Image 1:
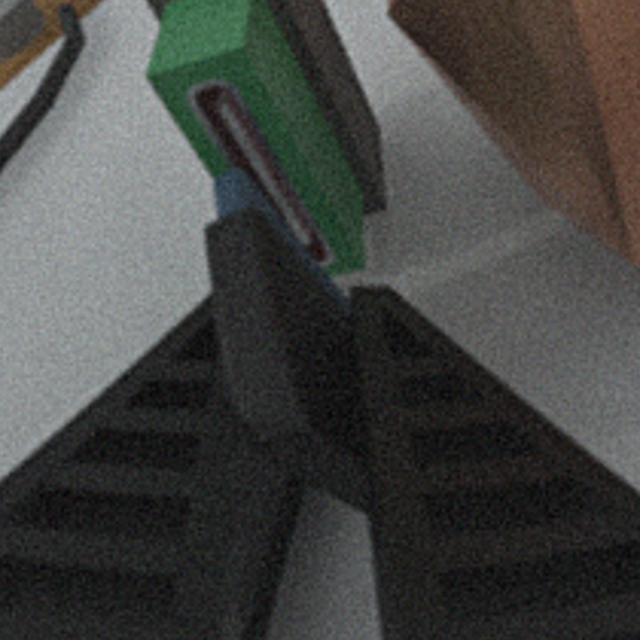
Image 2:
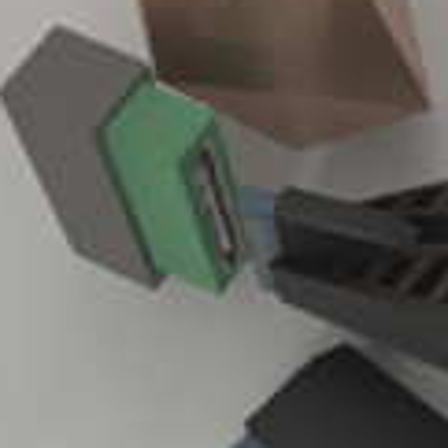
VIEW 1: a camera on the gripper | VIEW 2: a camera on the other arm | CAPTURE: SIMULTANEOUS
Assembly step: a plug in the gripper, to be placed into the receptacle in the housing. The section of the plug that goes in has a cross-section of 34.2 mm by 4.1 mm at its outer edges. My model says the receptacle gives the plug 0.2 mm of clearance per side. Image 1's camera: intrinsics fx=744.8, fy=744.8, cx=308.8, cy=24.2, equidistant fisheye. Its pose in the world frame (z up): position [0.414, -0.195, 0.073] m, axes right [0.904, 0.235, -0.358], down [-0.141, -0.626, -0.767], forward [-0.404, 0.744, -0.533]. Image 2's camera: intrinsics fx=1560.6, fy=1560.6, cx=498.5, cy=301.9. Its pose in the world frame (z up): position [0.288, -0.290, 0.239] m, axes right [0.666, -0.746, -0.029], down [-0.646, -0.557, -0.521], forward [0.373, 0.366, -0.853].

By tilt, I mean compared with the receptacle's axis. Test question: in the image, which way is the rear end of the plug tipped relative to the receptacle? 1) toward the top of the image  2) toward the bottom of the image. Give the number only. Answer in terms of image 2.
1
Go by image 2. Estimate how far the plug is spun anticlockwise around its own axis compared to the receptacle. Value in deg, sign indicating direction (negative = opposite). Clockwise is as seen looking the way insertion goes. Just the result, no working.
3
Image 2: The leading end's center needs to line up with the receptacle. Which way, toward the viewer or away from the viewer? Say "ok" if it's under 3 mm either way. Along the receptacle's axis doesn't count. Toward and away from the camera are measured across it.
Toward
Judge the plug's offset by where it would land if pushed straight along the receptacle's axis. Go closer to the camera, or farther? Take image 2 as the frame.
Closer.
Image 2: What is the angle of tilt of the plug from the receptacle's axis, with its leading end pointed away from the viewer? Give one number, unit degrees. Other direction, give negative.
-8
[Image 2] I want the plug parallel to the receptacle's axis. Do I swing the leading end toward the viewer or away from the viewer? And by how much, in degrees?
Away, 8°
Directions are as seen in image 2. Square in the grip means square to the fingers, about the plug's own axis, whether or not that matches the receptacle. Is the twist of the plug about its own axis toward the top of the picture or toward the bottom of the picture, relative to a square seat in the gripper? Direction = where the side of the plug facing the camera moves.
Down
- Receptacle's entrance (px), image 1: [267, 186]
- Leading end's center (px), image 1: [289, 250]
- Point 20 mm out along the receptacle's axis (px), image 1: [258, 320]
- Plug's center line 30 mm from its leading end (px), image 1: [342, 468]
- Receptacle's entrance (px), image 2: [218, 209]
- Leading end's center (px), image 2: [252, 239]
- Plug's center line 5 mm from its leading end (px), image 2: [278, 246]
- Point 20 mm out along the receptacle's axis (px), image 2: [313, 251]
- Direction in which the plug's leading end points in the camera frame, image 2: [-0.96, -0.26, 0.12]
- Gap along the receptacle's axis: 5.7 mm
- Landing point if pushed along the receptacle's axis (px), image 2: [226, 227]
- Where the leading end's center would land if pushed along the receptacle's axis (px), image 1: [290, 215]
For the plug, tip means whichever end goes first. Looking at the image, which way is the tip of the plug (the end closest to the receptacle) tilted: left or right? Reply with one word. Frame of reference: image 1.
left
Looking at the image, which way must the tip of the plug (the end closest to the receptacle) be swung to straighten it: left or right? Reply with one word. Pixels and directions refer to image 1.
right
